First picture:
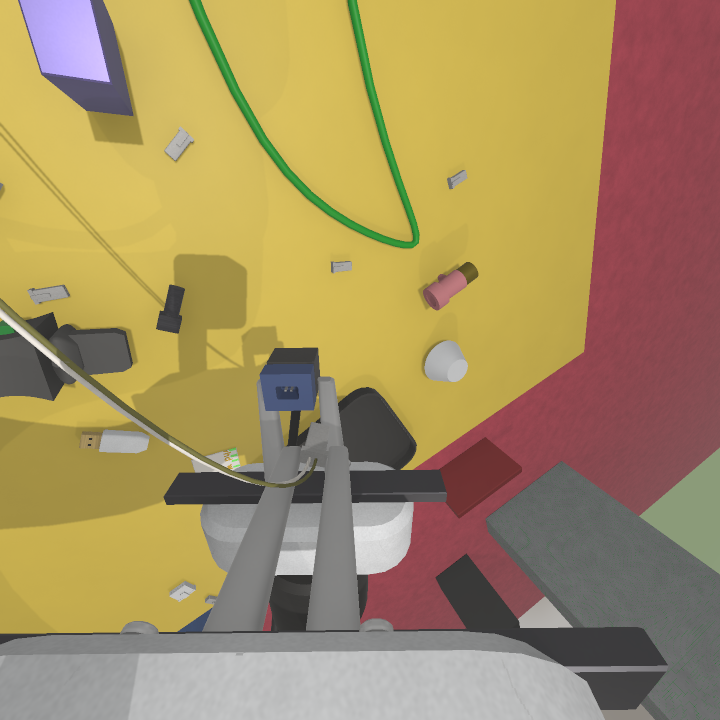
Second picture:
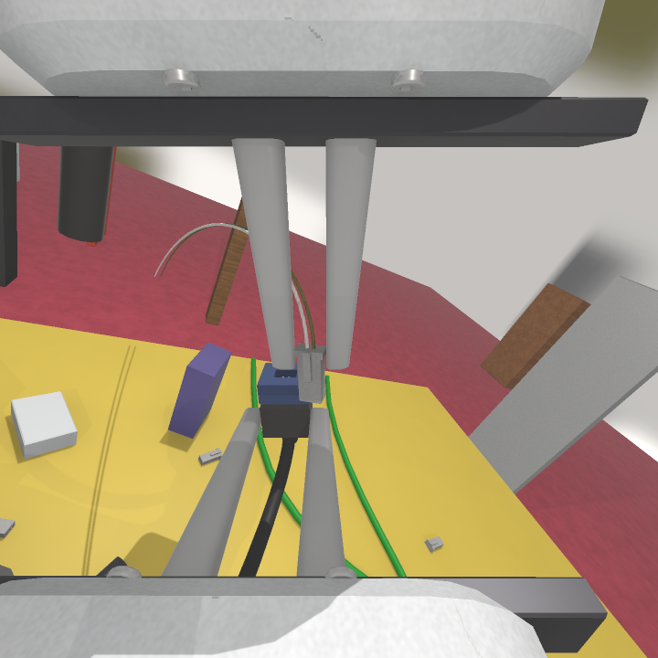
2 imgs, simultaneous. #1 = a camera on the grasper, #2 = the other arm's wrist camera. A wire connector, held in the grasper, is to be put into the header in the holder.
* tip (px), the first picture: [319, 428]
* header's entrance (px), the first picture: [287, 393]
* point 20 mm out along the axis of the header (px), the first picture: [273, 428]
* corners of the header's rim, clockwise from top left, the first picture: [275, 386], [297, 386], [299, 399], [277, 399]
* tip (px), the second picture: [312, 398]
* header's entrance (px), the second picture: [285, 373]
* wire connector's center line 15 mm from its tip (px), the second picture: [310, 353]
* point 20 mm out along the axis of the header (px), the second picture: [282, 319]
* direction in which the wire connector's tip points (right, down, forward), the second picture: [0.01, 0.93, 0.37]
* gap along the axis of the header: 0 mm
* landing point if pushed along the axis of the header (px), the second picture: [312, 399]
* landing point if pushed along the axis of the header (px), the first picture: [319, 427]

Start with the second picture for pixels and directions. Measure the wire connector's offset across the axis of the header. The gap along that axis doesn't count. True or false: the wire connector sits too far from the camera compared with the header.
False

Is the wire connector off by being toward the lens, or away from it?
Toward the lens, 16 mm.

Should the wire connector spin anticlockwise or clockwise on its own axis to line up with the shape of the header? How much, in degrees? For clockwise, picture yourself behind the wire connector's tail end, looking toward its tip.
anticlockwise, 15°

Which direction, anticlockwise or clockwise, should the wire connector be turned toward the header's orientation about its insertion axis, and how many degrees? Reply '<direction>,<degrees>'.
anticlockwise,15

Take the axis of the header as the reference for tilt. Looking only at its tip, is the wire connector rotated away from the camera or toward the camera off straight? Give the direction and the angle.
Toward the camera, 3°

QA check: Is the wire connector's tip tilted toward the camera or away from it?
The tip is tilted 3° toward the camera.

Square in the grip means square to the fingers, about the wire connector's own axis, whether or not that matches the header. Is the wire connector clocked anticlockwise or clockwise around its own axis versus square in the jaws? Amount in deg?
clockwise, 16°
